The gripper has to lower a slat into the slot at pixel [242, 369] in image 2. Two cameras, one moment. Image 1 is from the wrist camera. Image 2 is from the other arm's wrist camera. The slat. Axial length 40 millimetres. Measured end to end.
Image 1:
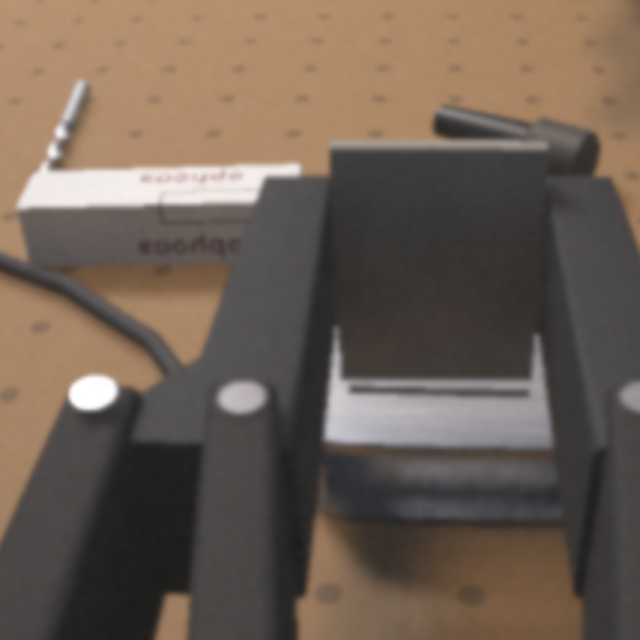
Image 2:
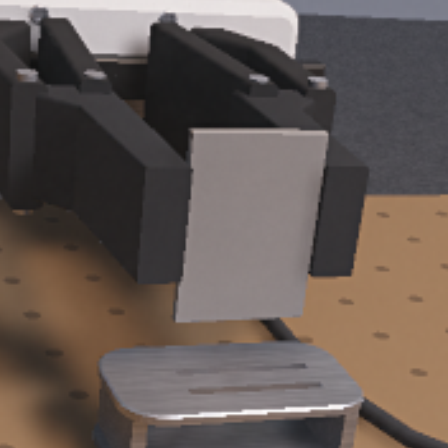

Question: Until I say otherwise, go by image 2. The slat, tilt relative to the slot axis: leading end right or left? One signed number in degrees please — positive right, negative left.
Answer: 0
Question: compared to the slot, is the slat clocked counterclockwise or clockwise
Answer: counterclockwise
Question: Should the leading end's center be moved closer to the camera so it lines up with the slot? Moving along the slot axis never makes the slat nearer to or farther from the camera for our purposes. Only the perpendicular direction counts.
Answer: Yes
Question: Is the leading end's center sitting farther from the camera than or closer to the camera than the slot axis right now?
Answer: Farther
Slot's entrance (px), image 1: [439, 392]
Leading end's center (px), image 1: [436, 377]
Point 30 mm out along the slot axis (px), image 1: [441, 233]
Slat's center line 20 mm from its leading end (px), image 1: [437, 267]
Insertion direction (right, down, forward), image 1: [0.00, 0.87, 0.50]
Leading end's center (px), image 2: [238, 318]
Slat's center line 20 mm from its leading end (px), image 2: [249, 226]
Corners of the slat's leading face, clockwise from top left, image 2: [172, 319], [298, 313], [302, 317], [175, 323]
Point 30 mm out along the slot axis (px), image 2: [259, 232]
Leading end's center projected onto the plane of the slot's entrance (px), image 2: [233, 355]
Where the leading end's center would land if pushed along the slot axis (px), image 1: [435, 419]
